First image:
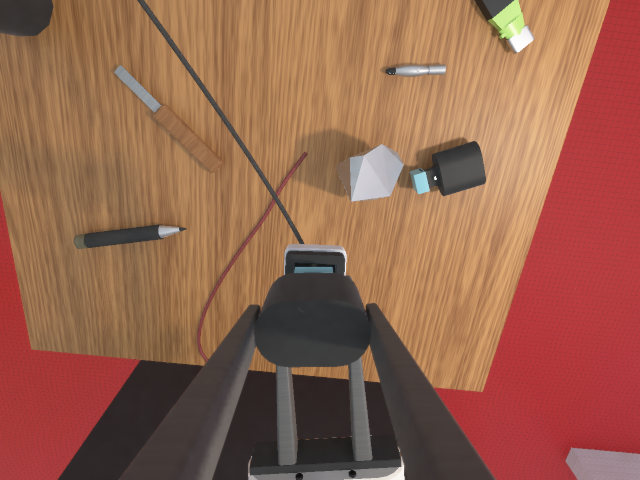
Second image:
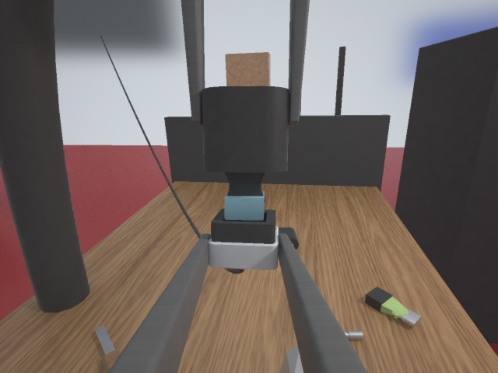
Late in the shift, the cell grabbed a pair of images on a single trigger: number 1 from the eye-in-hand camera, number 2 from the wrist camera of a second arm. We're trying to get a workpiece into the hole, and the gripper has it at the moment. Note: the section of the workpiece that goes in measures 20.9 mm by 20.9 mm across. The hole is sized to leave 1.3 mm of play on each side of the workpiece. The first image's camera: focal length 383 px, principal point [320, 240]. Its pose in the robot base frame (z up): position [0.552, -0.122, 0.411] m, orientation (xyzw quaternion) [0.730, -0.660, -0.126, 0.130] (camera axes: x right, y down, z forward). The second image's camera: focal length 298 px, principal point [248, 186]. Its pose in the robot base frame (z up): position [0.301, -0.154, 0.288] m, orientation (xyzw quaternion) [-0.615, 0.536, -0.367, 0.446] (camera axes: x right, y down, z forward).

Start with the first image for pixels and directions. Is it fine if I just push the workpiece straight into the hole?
Not yet. Twist the workpiece 3° clockwise, as seen from its rear end. Then push it straight in.
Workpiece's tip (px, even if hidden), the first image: [314, 284]
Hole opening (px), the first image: [314, 284]
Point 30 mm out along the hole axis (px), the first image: [314, 301]
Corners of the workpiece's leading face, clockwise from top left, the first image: [296, 267], [331, 267], [331, 300], [296, 301]
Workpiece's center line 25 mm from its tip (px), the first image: [313, 298]
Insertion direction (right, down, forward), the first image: [-0.01, -0.18, 0.98]
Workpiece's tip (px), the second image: [245, 215]
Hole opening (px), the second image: [245, 215]
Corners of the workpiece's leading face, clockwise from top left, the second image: [229, 211], [263, 211], [262, 220], [225, 219]
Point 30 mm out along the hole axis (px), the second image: [245, 162]
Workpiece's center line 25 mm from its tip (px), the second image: [245, 171]
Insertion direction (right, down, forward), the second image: [0.00, 0.99, 0.15]
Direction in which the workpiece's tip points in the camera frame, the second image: [0.00, 0.99, 0.15]
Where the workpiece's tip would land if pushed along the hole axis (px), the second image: [245, 215]
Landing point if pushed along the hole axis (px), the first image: [314, 284]

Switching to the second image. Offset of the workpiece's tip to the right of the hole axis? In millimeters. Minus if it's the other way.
-0.3
